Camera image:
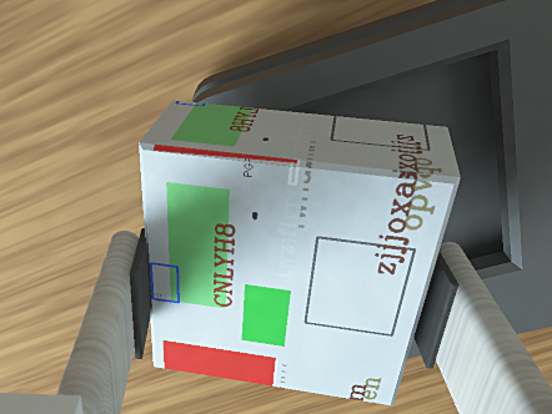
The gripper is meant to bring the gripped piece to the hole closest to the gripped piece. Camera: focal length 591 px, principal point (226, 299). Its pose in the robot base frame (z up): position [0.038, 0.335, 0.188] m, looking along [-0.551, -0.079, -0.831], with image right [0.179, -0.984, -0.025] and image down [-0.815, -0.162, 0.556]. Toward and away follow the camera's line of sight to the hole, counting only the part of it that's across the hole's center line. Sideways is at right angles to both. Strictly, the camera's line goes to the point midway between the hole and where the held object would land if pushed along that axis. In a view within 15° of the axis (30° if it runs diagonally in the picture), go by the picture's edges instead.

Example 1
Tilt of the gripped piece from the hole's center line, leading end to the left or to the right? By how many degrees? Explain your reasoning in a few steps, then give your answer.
Leading end at (293, 229)
20 mm back along its center line: (282, 277)
If it were straight, that would be at (299, 273)
The difference has a component of 17.5 px to the left
At about 4.8 px/mm, that's 17.5 / 4.8 = 3.6 mm
Its tail end leans asin(3.6 / 20) = 10° that way, so its leading end points to the right
So: right, 10°
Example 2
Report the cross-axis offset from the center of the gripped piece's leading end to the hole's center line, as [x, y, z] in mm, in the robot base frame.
[5.6, -25.1, 0.0]
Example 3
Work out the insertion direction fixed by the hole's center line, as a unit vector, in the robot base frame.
[0.00, 0.00, -1.00]
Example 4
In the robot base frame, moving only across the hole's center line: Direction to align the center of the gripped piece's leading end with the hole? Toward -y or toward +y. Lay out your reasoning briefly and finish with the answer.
Move to the right ≈ 24.2 mm, along [0.53, -0.85, 0.00]
Move away from the viewer ≈ 8.7 mm, along [-0.85, -0.53, 0.00]
y: 24.2 × -0.85 + 8.7 × -0.53 = -25.2 mm
So: -y
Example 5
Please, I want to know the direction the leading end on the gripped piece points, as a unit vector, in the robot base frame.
[0.09, -0.16, -0.98]
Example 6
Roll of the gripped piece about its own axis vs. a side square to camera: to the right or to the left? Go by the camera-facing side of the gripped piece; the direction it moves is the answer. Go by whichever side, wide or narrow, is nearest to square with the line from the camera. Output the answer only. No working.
left
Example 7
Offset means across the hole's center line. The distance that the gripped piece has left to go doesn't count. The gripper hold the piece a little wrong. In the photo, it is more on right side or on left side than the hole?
Left side
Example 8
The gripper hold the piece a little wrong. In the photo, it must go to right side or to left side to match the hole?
Right side
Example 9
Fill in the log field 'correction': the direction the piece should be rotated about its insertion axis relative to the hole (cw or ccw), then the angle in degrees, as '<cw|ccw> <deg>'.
ccw 20
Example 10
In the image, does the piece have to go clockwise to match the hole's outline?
No.
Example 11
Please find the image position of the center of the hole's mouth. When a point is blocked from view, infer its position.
(390, 201)
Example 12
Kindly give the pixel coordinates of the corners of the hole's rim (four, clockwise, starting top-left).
(250, 128), (500, 51), (514, 265), (307, 315)
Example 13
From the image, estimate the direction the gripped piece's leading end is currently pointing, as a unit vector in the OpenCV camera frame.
[0.20, -0.59, 0.78]
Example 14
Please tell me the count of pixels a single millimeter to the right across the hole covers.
4.1
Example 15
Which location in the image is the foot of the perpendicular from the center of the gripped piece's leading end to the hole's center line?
(403, 226)
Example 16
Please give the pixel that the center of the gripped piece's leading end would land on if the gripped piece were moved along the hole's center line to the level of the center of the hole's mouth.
(289, 203)
